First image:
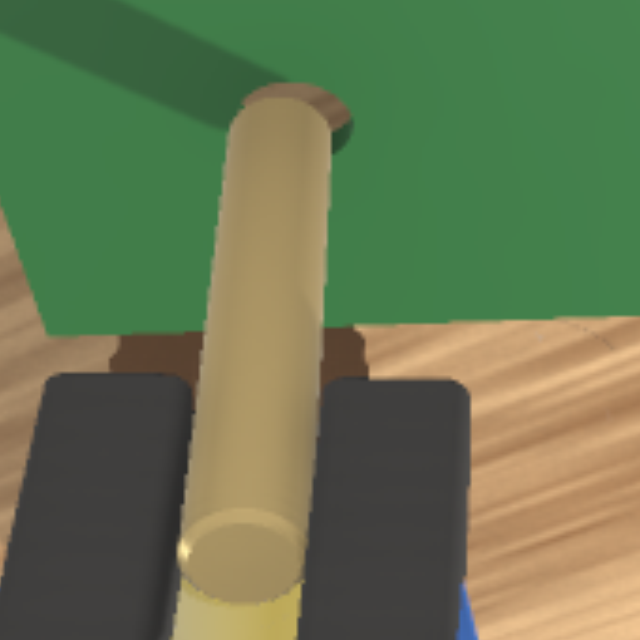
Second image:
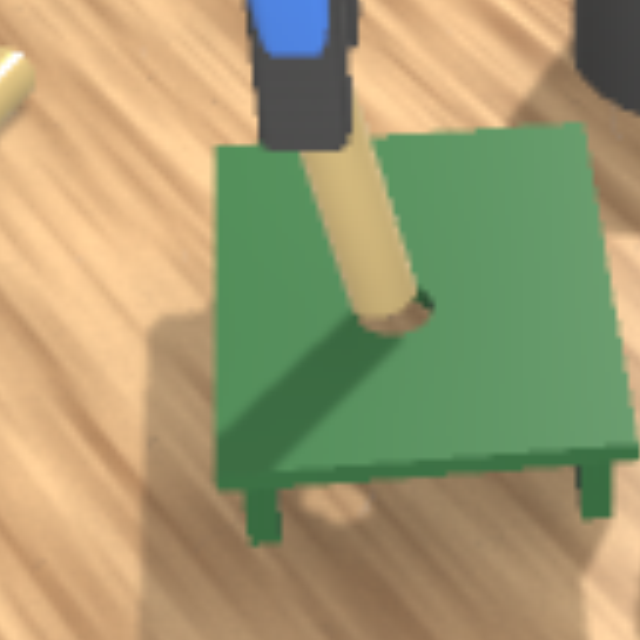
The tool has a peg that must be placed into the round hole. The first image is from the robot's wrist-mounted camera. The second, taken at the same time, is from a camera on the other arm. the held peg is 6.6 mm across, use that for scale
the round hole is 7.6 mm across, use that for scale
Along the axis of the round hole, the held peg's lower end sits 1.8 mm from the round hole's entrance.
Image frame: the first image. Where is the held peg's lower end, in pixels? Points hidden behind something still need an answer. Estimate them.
[280, 134]
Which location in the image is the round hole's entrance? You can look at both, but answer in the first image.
[295, 122]
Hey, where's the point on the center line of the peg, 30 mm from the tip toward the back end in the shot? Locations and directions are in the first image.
[251, 471]
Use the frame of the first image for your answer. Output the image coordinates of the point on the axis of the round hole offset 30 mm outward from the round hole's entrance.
[241, 524]
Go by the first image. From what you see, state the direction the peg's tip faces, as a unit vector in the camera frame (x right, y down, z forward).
[-0.05, -0.49, 0.87]
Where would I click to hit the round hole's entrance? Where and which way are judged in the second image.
[394, 308]
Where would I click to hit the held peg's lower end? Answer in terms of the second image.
[385, 299]
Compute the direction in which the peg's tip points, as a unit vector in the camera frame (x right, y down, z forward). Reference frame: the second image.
[0.20, 0.76, 0.62]
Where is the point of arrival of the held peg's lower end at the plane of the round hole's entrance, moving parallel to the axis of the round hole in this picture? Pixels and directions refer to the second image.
[386, 313]
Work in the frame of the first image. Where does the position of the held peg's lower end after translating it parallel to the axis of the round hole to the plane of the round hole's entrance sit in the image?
[283, 114]
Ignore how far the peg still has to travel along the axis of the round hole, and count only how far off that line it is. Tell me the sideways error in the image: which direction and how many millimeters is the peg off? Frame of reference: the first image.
Left, 1 mm
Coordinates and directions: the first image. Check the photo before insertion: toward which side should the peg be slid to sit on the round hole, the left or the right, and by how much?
The right, 1 mm
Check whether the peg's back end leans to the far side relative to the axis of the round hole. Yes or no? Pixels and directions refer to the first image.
No
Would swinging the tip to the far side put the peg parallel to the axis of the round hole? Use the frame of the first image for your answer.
No
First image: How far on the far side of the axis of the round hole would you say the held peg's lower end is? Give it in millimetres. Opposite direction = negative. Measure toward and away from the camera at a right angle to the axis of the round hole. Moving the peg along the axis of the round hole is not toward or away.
-1
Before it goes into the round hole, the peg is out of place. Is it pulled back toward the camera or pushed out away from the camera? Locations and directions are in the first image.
Pulled back
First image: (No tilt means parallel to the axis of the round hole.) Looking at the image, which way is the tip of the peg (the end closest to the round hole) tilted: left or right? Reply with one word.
left
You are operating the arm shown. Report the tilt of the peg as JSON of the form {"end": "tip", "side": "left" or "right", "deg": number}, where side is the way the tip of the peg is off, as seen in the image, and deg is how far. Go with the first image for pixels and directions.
{"end": "tip", "side": "left", "deg": 2}
